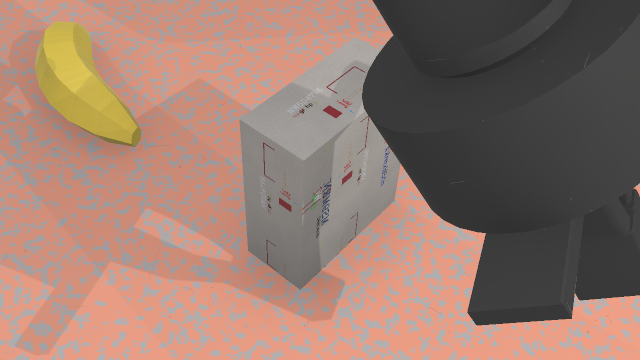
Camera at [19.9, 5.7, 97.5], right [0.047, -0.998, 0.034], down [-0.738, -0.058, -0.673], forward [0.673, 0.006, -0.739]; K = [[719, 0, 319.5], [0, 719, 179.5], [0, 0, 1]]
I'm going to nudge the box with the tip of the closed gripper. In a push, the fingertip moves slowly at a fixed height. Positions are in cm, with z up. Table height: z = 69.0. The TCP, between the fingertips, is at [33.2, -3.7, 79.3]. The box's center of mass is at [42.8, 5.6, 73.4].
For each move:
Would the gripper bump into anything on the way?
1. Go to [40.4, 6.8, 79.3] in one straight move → No.
